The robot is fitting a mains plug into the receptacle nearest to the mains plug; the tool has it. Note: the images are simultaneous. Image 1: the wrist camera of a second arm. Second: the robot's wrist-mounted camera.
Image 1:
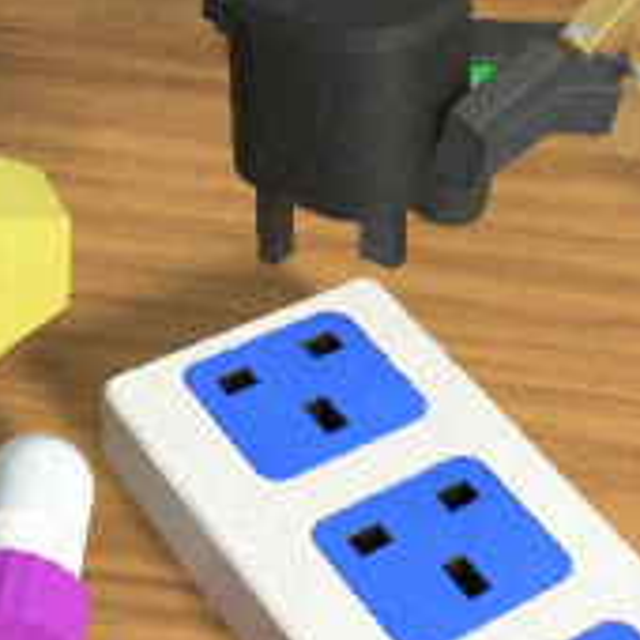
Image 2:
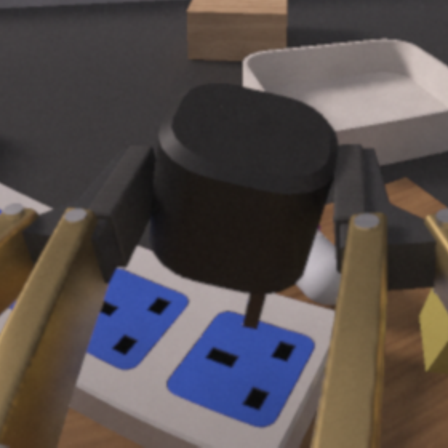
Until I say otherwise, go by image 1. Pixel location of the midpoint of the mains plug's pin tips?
(350, 248)

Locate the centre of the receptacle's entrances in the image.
(305, 391)

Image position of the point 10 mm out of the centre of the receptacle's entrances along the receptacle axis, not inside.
(310, 358)

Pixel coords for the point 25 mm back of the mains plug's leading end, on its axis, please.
(350, 134)

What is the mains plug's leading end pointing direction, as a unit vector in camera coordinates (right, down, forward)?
[0.05, 0.82, 0.56]

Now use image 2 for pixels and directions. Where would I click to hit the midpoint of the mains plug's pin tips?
(222, 283)

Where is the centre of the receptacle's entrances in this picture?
(243, 364)

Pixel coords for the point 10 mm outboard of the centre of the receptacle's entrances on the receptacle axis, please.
(241, 346)

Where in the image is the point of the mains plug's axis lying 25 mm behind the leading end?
(234, 221)

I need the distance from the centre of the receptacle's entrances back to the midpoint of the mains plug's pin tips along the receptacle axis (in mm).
40.9

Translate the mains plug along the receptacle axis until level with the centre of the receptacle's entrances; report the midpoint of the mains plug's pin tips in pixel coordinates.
(230, 370)

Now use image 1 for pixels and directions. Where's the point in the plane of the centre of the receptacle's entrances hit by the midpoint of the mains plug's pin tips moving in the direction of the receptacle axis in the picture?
(327, 392)

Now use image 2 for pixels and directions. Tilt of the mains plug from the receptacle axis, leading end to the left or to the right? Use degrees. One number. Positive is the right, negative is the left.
-10

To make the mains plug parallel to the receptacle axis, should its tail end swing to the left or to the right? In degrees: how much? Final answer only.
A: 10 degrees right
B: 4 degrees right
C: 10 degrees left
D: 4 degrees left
C

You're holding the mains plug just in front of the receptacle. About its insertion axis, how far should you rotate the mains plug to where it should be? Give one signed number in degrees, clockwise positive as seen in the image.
+18°

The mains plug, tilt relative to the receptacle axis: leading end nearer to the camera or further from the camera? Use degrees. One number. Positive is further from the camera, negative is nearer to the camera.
6

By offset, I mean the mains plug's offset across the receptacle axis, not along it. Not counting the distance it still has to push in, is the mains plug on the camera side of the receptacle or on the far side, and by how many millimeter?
On the camera side, 2.1 mm.

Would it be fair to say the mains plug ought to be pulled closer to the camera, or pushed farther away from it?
pushed

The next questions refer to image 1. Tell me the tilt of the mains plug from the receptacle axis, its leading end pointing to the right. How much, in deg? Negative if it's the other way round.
7
